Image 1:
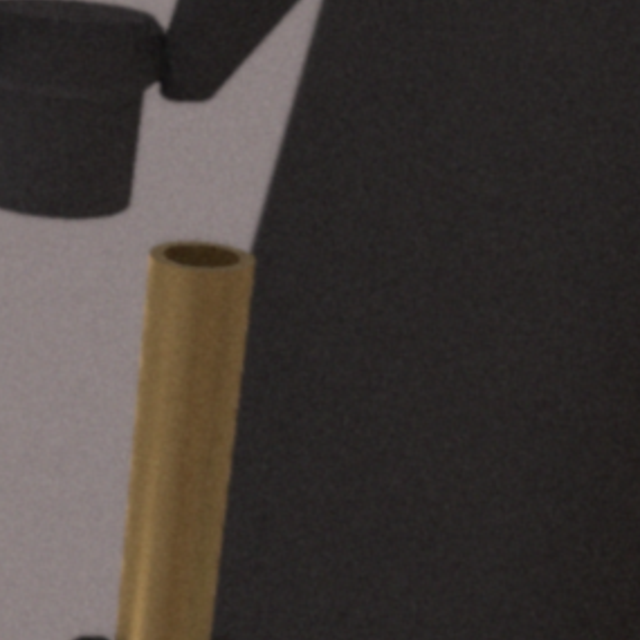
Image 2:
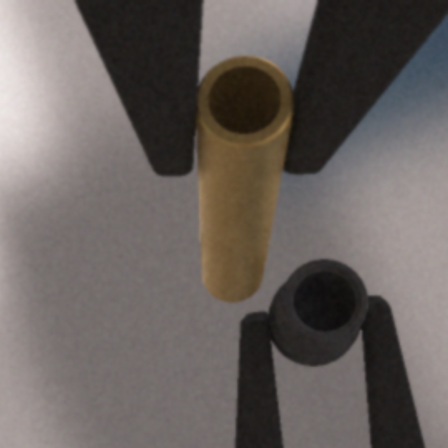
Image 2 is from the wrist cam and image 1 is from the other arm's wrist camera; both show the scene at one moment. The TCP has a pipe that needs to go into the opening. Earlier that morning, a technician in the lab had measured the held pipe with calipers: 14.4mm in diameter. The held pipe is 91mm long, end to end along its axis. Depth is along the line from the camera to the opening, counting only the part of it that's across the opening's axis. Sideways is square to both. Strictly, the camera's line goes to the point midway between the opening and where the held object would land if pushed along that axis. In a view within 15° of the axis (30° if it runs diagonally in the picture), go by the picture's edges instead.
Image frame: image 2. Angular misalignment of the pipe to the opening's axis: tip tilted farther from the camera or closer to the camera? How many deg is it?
Farther, 1°
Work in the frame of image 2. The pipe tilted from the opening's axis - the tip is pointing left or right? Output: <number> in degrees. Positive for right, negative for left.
2
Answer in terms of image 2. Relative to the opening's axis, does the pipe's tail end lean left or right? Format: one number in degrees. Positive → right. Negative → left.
-2
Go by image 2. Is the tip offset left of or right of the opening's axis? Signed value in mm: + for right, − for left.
-22.7
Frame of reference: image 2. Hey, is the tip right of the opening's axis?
No
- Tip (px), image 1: [201, 255]
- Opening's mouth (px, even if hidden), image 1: [50, 198]
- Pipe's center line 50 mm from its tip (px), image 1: [168, 571]
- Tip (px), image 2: [232, 272]
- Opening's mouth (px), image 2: [325, 300]
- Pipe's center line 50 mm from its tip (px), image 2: [237, 197]
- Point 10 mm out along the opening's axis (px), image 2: [332, 288]
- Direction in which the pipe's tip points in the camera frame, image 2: [0.07, 0.17, 0.98]
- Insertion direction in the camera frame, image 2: [0.03, 0.17, 0.98]
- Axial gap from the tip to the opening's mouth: 8.5 mm
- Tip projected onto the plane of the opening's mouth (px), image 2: [230, 282]
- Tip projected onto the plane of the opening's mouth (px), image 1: [210, 196]
